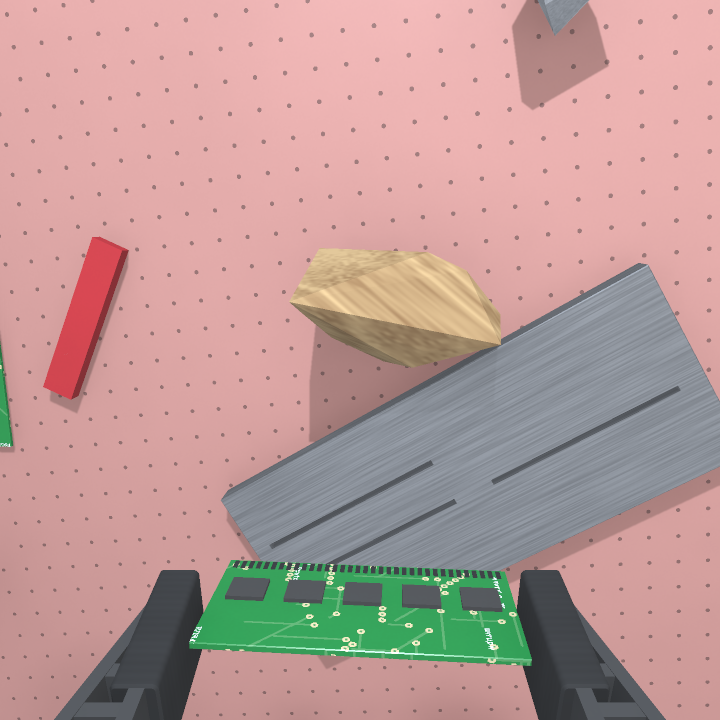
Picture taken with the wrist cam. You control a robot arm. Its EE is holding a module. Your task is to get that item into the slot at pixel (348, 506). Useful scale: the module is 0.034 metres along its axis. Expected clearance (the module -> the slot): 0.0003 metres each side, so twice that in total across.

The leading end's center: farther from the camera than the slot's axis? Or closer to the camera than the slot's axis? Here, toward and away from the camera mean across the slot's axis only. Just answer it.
Closer

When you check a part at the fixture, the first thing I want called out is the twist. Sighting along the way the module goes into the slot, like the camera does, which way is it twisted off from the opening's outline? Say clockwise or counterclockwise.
clockwise

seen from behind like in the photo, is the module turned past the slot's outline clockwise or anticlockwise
clockwise

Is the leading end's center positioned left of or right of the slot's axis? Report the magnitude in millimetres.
Right, 9.3 mm

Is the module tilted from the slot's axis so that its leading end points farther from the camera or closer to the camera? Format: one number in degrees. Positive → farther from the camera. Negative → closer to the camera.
1

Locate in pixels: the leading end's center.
[366, 567]

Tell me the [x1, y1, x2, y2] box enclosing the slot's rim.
[271, 461, 431, 548]

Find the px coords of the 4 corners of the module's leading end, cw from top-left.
[236, 559], [498, 570], [498, 576], [236, 565]

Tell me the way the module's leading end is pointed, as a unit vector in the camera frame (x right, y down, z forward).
[0.06, -0.20, 0.98]

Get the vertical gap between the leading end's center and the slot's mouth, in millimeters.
70.1 mm

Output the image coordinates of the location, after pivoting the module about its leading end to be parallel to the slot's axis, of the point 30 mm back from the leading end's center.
[353, 642]

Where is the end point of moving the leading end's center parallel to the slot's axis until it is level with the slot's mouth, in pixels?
[382, 466]

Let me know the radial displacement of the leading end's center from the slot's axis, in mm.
20.7 mm
